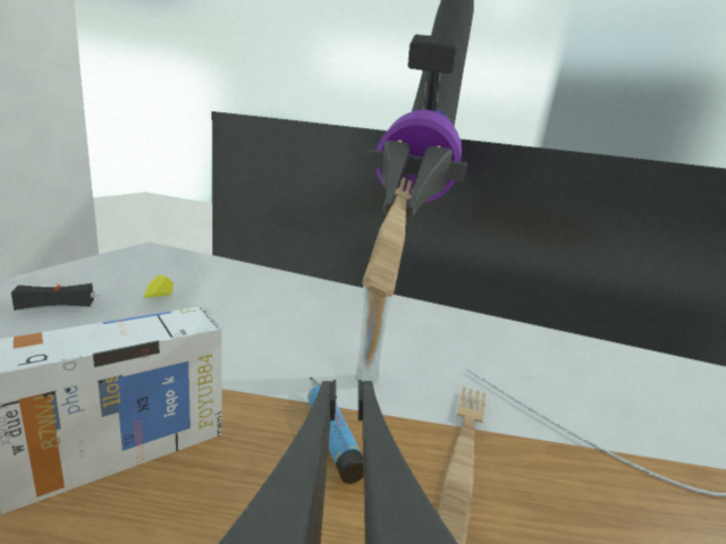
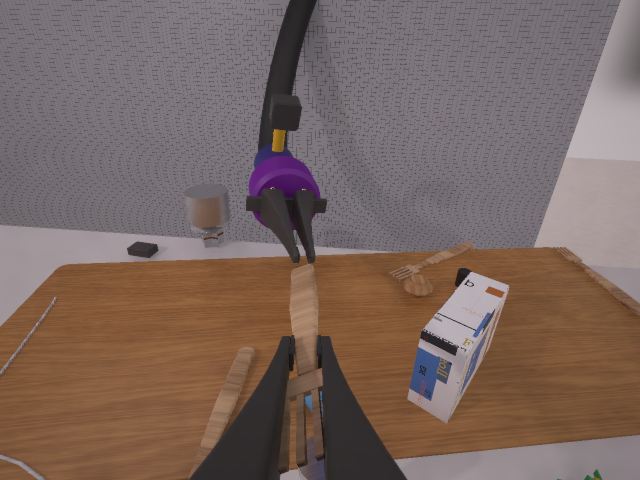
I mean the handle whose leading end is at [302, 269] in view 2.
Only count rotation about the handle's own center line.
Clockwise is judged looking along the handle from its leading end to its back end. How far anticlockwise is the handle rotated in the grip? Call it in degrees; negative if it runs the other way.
-20
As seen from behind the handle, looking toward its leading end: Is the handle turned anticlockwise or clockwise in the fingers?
Anticlockwise
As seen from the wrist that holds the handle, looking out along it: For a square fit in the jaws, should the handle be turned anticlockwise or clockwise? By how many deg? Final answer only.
20° clockwise
